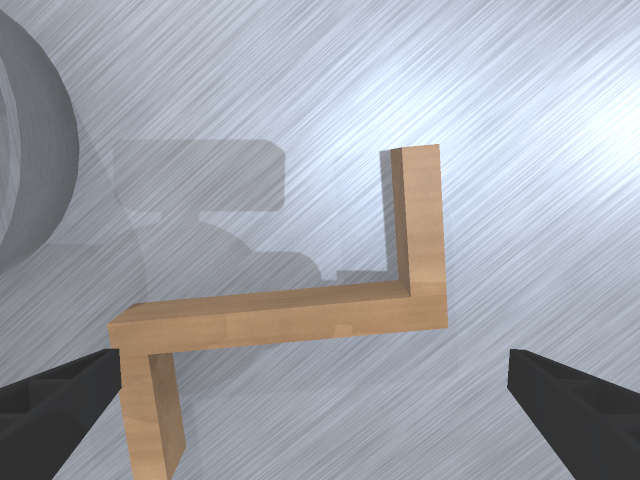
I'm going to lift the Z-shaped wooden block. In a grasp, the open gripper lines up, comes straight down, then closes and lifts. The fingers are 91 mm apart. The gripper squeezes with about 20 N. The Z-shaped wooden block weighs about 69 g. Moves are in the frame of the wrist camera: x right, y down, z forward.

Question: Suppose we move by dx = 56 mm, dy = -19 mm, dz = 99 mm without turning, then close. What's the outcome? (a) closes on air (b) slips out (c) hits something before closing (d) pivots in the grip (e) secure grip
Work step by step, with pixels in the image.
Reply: Open fingertips: (341, 264) and (546, 264)
Their height above the table: 14 mm
Way in: clear.
The fingers overlap it by 15 mm from their tips.
Width at the pads: 15 mm
Once gripped, the pads press on it head-on.
Weight: about 69 g
Center of mass: (280, 315), 67 mm horizontally from the middle of where it's gripped
The pads can hold that.
Answer: e

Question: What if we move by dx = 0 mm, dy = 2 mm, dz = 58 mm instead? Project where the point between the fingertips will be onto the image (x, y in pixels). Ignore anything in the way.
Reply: (316, 329)

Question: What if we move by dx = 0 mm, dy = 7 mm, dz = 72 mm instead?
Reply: (317, 336)

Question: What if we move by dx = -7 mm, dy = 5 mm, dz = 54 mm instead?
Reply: (295, 340)

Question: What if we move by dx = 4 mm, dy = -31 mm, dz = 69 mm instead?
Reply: (327, 236)
